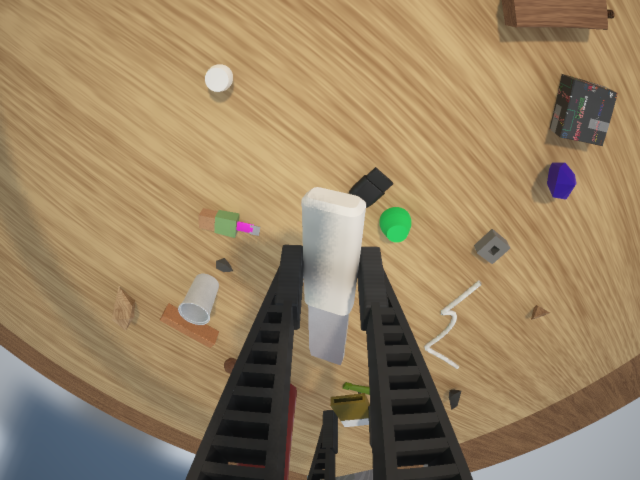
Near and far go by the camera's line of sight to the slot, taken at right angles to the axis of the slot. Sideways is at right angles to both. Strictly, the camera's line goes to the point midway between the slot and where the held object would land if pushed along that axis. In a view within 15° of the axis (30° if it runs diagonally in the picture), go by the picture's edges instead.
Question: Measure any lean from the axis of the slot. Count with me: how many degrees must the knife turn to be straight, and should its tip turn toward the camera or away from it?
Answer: 8 degrees, toward the camera.
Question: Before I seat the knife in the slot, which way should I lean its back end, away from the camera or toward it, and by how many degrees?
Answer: Away from the camera, by 8 degrees.
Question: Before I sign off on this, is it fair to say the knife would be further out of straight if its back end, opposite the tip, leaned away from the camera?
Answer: No
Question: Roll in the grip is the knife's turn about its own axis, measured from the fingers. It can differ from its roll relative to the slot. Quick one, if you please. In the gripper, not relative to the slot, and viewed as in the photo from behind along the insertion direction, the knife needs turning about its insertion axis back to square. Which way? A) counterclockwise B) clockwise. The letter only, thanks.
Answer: A
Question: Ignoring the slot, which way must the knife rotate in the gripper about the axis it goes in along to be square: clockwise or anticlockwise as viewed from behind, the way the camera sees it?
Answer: anticlockwise
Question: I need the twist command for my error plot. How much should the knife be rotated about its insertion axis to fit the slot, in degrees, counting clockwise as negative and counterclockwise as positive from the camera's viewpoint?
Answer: 21°
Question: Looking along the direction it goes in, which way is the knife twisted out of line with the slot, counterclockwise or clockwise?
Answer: It's twisted 21° clockwise out of line.
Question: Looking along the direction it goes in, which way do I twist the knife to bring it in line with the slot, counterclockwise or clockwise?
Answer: Twist it 21° counterclockwise.
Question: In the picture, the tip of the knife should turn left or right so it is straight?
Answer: right
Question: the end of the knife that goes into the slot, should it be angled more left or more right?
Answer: right
